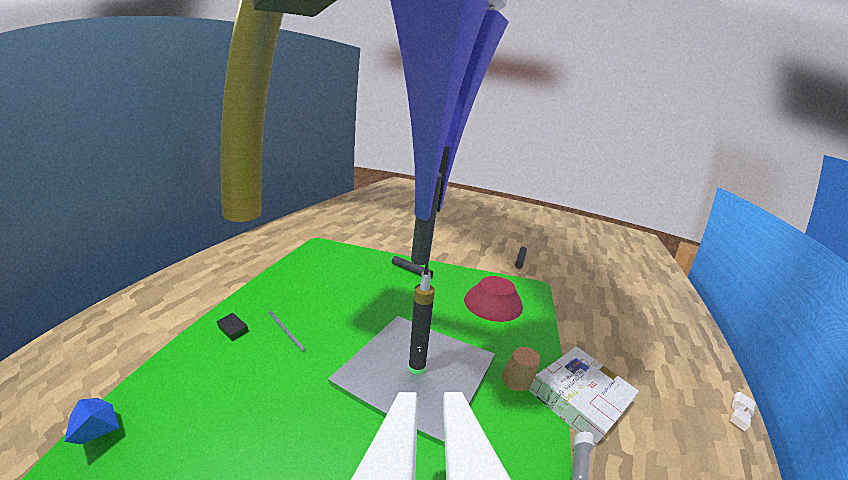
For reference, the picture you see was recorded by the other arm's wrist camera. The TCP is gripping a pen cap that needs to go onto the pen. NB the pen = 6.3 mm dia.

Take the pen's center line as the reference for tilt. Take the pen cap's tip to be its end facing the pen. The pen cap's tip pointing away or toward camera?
away
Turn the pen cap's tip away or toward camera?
toward
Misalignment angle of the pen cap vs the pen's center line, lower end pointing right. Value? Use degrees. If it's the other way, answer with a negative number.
-2
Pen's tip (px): (427, 263)
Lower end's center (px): (420, 259)
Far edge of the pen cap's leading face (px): (420, 254)
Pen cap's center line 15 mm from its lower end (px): (422, 239)
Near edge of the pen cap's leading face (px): (419, 265)
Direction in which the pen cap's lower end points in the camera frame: [-0.12, 0.85, 0.51]
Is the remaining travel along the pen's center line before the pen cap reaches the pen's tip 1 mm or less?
Yes
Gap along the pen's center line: 0.9 mm
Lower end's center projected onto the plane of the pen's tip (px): (419, 261)
